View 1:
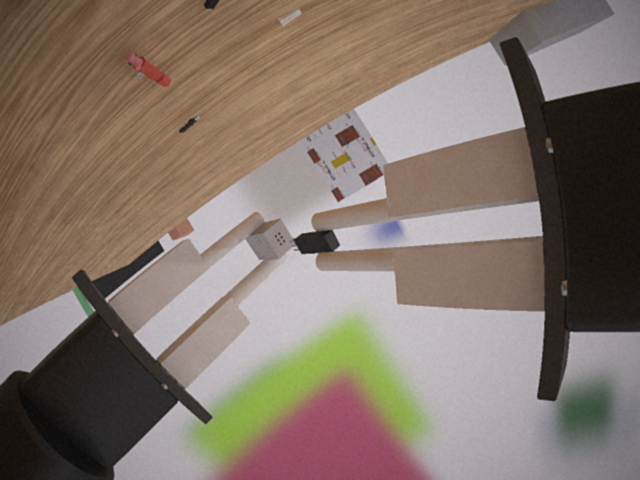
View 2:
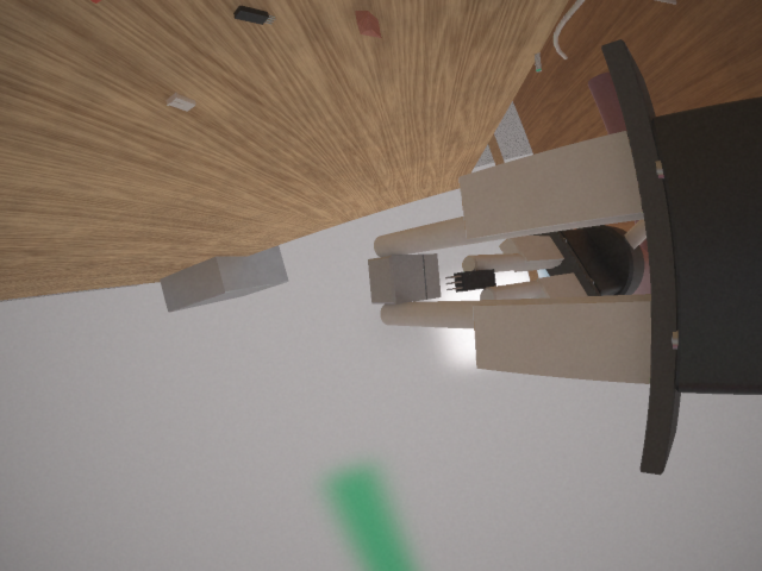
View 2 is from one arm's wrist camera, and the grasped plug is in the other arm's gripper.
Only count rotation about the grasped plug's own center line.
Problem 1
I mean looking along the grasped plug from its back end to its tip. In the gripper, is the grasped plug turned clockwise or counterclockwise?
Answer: Counterclockwise
